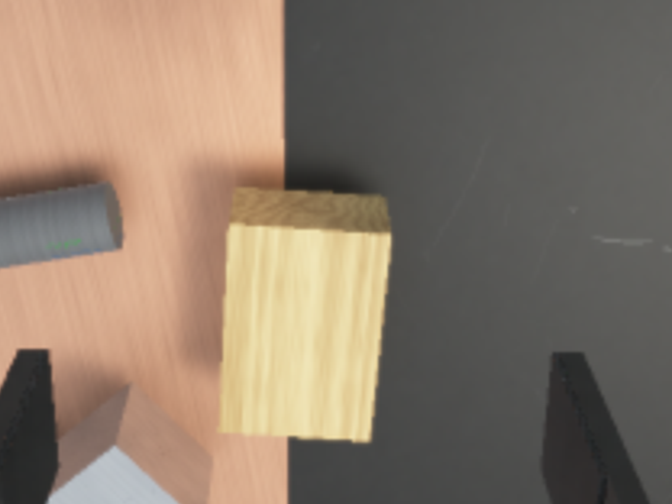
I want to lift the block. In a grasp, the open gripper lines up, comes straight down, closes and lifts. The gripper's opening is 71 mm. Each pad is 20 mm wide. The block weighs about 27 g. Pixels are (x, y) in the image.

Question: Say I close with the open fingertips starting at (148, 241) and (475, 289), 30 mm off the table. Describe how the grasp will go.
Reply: The fingers miss it, and close on air.
